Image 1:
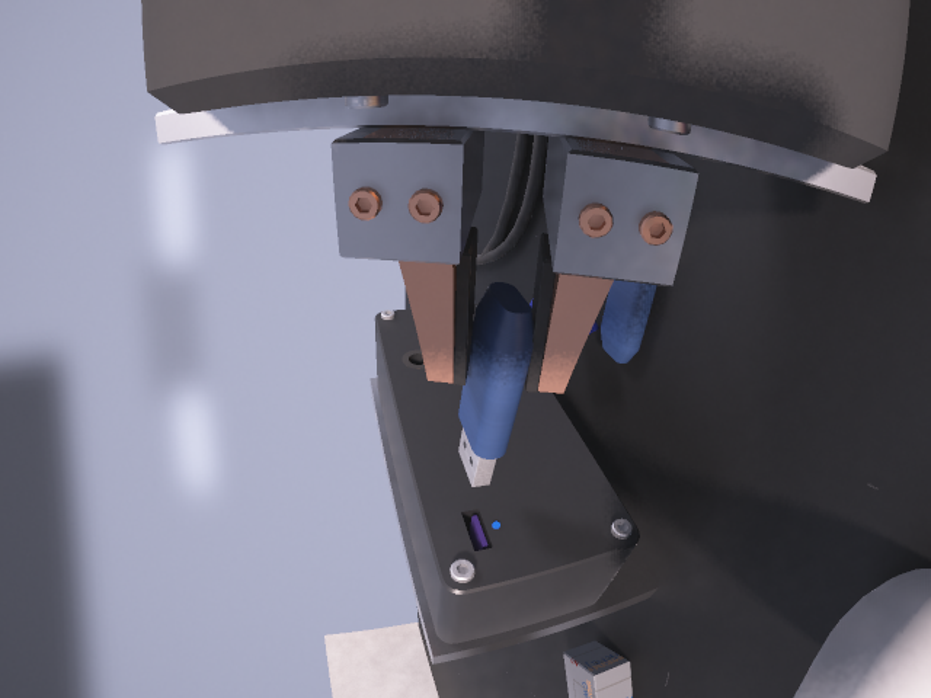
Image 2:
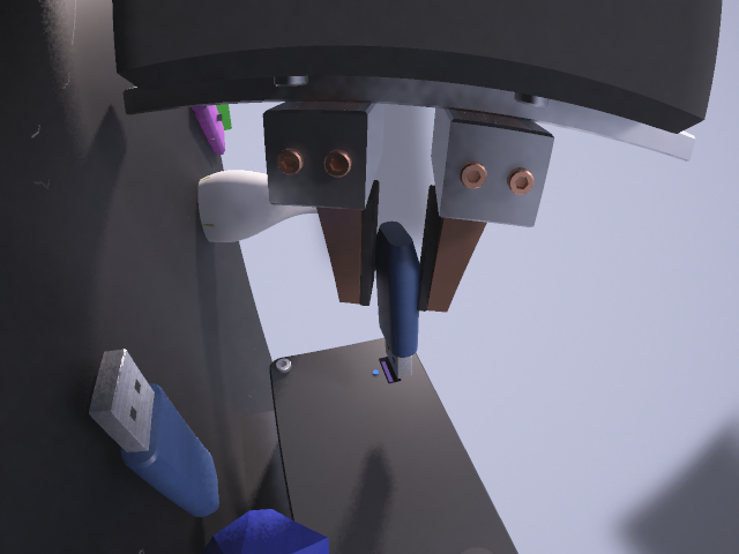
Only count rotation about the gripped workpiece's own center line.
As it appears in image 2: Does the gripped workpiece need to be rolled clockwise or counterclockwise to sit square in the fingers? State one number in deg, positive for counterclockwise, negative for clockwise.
-23
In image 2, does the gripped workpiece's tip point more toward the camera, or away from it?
Away
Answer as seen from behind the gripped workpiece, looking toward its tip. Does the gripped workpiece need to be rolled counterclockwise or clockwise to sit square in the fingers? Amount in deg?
Clockwise, 23°
